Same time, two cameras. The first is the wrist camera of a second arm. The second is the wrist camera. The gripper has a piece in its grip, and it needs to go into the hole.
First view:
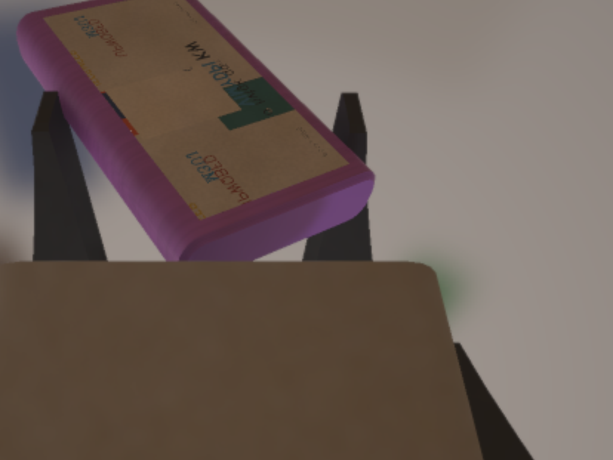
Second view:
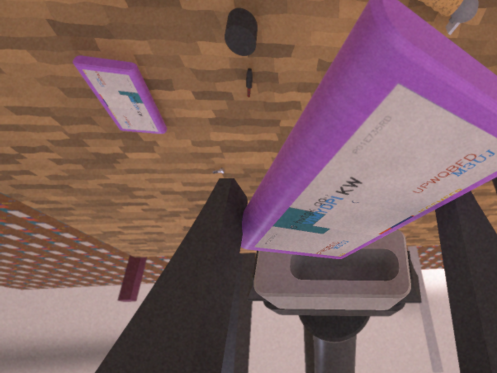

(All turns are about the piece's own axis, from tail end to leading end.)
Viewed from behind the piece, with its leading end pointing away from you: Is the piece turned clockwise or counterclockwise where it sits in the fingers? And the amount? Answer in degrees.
Counterclockwise, 6°
